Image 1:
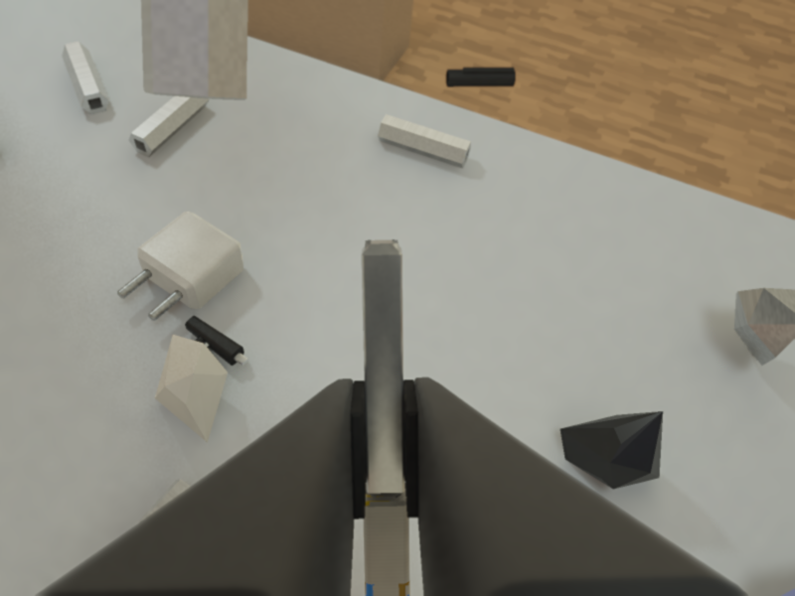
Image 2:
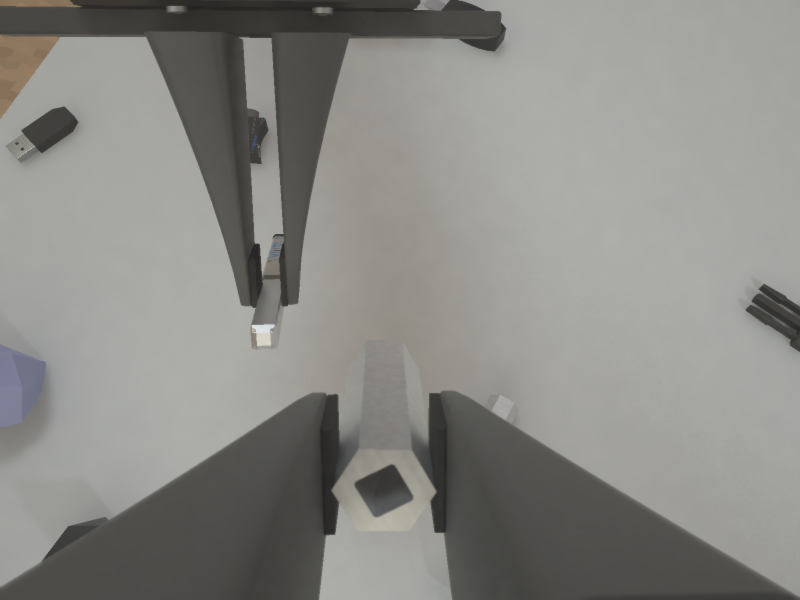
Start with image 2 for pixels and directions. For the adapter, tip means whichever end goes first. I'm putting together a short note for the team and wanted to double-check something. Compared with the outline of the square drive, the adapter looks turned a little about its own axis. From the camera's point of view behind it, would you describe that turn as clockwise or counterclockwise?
Counterclockwise
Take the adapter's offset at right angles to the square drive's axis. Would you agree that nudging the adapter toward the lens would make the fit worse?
Yes
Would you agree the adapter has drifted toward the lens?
Yes
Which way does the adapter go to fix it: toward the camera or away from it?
Away from the camera, 1.3 mm.
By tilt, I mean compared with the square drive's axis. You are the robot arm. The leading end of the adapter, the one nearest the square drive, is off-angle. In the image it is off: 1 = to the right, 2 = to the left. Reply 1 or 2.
1
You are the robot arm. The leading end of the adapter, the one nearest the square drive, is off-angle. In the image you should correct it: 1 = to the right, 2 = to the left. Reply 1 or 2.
2
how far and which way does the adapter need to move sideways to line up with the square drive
27.2 mm left
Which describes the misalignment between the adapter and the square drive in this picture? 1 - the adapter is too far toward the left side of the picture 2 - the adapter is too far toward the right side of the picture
2
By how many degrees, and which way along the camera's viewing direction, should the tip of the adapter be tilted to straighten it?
2° toward the camera
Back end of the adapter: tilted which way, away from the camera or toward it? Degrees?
Toward the camera, 2°
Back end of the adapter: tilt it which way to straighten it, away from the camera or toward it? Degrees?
Away from the camera, 2°
